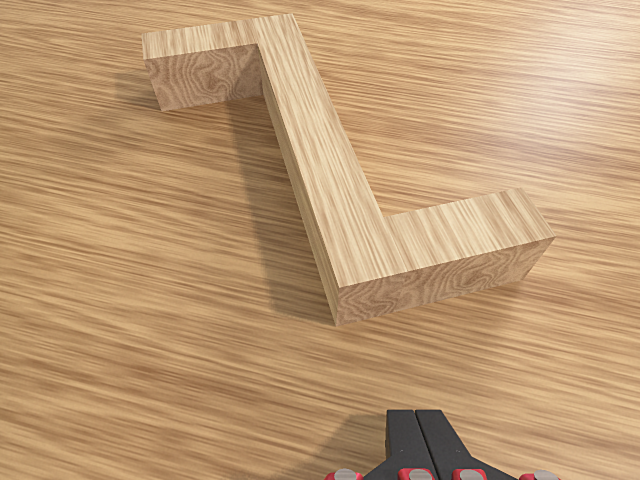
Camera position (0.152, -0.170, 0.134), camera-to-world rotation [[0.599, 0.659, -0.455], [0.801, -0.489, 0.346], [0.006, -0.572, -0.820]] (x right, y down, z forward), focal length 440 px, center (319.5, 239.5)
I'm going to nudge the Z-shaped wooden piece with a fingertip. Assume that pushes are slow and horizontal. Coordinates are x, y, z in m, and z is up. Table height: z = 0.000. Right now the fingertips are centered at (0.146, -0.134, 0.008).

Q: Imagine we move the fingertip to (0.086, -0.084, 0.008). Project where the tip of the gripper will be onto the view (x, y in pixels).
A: (398, 203)

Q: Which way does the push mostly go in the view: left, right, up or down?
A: up

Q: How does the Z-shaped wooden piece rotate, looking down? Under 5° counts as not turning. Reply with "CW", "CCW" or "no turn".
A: CCW
